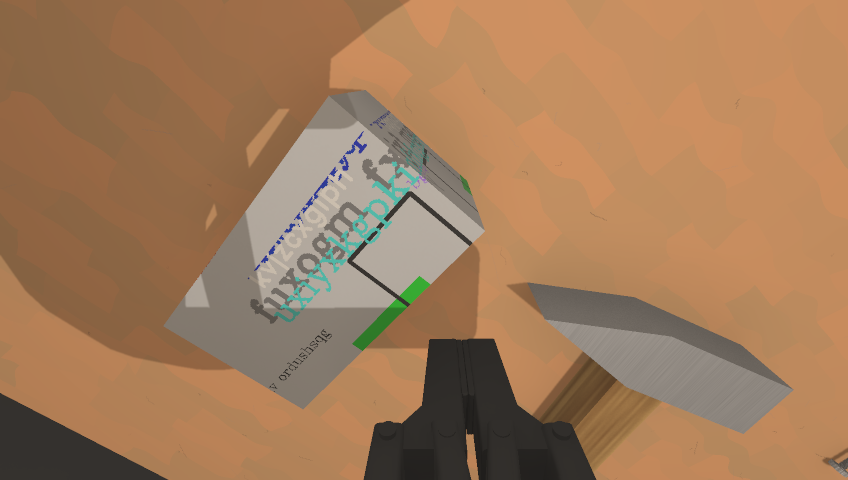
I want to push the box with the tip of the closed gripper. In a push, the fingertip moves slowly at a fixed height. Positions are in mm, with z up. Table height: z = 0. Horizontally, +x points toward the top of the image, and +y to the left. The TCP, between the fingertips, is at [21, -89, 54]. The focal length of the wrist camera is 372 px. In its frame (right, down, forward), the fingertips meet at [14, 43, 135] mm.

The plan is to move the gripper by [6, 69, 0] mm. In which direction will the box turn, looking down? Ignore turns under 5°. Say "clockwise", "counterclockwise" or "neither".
clockwise

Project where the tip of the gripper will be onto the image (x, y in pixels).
[270, 341]

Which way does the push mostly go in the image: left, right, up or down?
left

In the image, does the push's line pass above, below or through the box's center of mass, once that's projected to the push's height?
Below it
